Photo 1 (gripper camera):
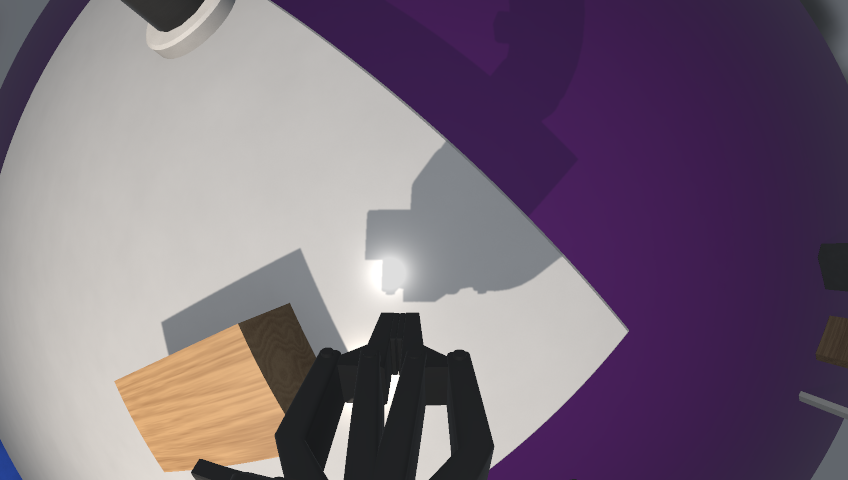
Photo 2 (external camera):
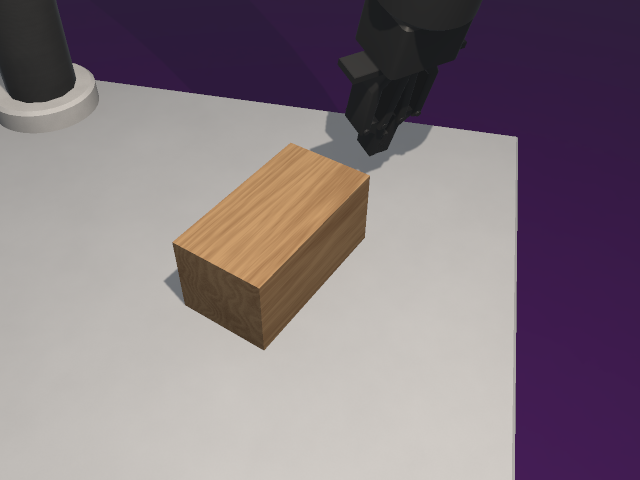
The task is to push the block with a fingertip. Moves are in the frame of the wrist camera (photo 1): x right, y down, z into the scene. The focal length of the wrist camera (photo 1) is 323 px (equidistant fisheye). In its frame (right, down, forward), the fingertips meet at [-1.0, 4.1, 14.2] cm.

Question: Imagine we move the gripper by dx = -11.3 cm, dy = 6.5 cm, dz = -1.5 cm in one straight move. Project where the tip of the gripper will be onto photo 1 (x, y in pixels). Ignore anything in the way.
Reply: [201, 430]

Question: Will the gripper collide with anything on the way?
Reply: Yes
